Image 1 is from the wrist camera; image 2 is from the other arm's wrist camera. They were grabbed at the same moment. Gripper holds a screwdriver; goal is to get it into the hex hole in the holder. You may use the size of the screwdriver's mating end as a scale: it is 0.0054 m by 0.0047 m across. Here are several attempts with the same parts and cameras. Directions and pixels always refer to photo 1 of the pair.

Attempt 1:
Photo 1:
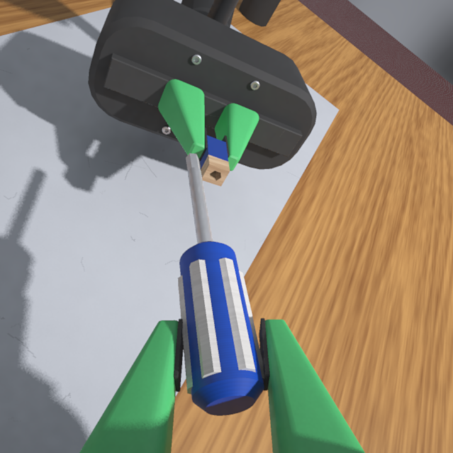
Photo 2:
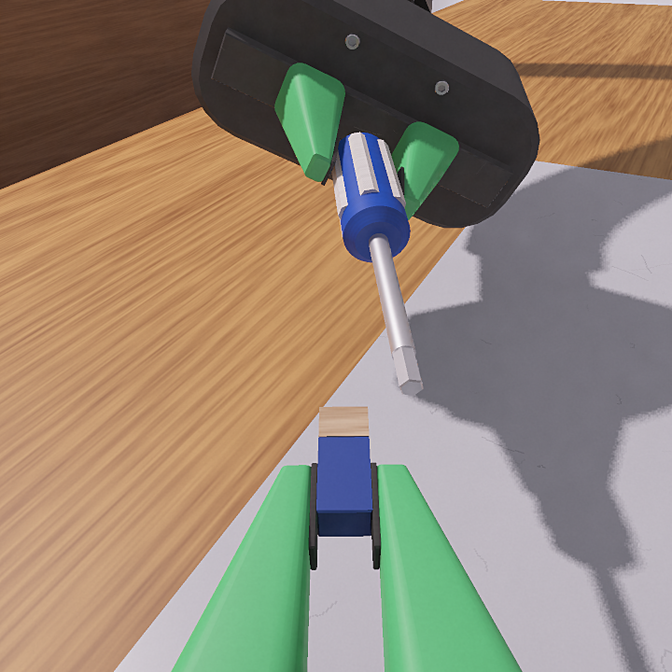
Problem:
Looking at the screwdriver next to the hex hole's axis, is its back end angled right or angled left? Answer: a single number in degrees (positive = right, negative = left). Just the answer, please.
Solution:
4

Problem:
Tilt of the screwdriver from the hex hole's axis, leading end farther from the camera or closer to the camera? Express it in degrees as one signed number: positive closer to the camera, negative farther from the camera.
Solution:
2

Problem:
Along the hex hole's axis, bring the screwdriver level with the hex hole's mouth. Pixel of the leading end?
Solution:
[191, 153]

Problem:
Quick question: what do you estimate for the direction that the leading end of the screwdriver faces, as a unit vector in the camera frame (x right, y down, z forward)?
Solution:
[-0.16, -0.71, 0.68]

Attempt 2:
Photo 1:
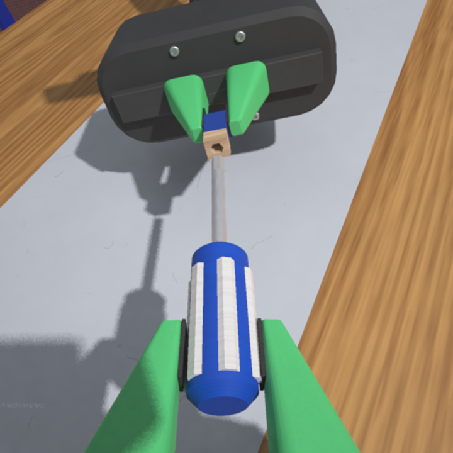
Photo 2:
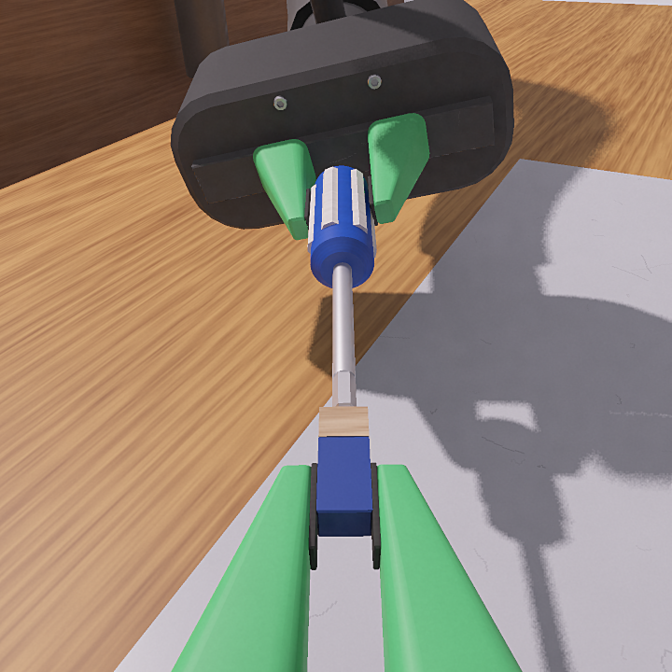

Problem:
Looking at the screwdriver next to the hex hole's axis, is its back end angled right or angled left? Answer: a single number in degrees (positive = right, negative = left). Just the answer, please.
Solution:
1

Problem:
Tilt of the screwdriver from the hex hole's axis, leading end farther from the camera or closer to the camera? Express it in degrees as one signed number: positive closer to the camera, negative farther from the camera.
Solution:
2

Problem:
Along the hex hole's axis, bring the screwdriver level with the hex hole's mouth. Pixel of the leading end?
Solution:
[217, 153]

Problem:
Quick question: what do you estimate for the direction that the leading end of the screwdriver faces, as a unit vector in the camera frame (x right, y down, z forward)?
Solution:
[-0.04, -0.71, 0.70]

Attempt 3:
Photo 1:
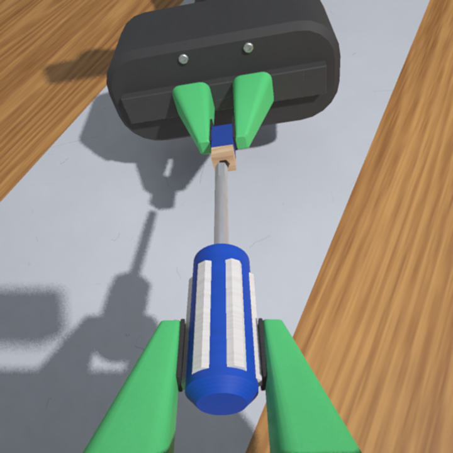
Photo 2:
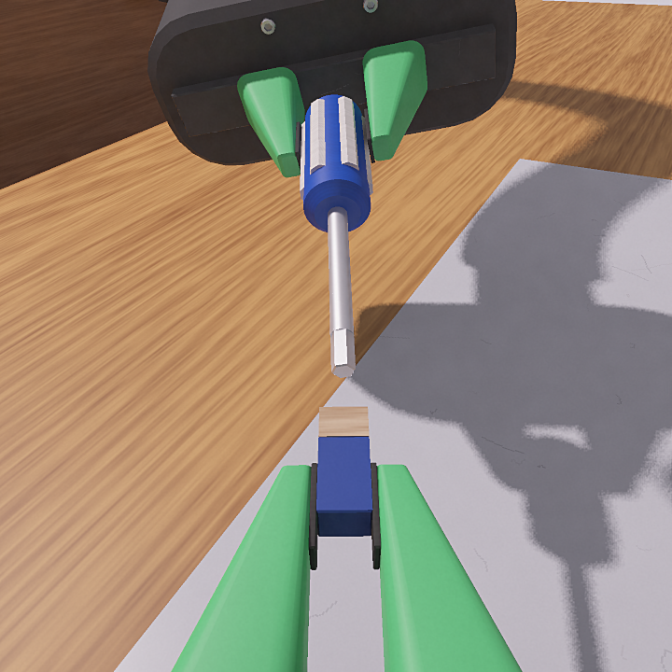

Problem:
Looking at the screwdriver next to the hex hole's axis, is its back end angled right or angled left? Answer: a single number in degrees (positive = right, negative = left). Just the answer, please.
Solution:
0

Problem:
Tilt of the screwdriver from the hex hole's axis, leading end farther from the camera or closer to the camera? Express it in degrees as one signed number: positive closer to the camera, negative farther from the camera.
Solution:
-7

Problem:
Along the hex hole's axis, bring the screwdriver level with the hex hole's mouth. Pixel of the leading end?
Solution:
[221, 154]

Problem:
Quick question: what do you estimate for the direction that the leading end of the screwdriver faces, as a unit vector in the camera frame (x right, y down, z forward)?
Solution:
[-0.02, -0.67, 0.74]

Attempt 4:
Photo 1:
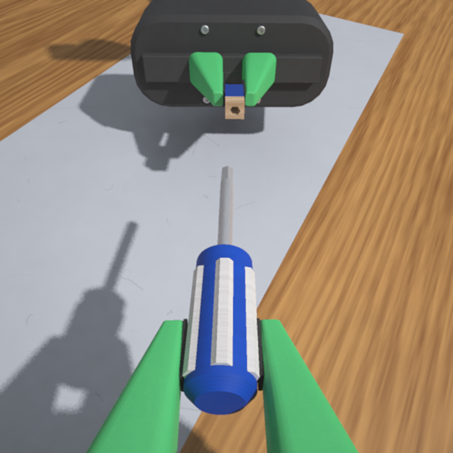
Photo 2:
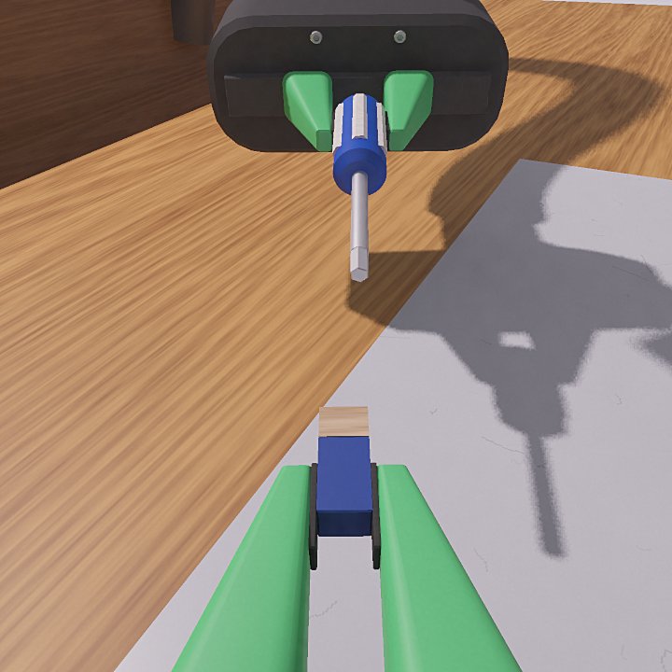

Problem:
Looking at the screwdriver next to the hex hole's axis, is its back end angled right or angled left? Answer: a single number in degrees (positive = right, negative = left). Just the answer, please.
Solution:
-2

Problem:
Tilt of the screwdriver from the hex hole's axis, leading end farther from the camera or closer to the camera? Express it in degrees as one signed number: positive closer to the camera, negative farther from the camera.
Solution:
-1

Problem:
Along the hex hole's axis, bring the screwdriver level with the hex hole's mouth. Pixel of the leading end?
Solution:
[226, 114]

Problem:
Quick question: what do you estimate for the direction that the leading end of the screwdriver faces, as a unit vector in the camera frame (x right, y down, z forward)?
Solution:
[0.01, -0.65, 0.76]

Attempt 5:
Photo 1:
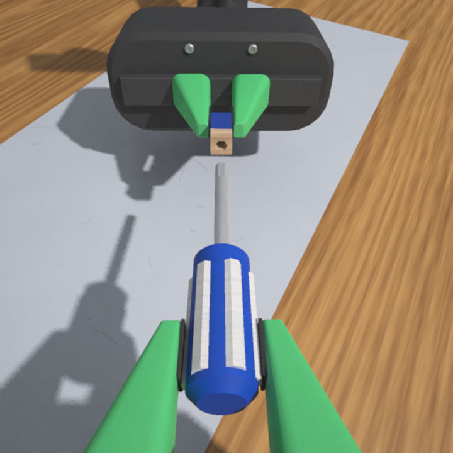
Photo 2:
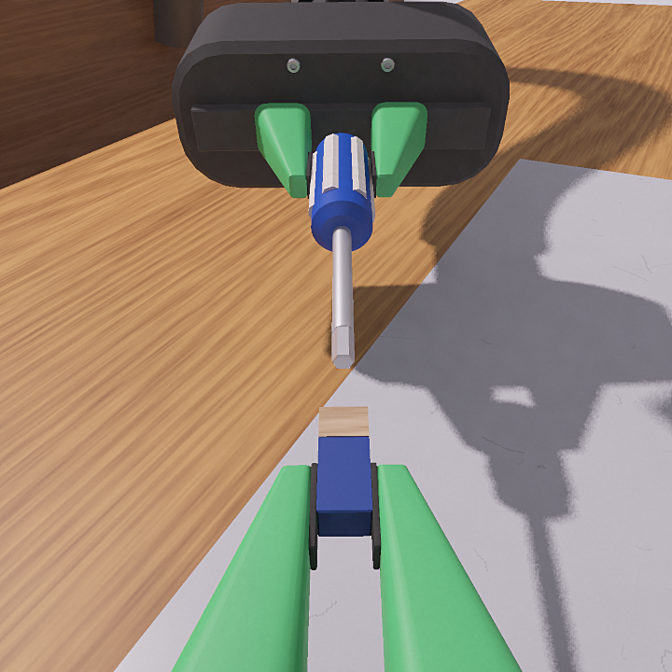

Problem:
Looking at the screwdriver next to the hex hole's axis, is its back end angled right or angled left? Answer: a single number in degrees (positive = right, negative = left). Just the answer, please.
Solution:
0

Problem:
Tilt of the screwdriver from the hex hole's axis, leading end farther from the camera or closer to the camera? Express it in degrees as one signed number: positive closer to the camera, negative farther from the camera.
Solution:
0

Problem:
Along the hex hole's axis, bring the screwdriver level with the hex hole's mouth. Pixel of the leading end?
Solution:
[221, 145]

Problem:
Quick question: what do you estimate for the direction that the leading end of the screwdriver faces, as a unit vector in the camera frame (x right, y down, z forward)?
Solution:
[-0.02, -0.67, 0.74]
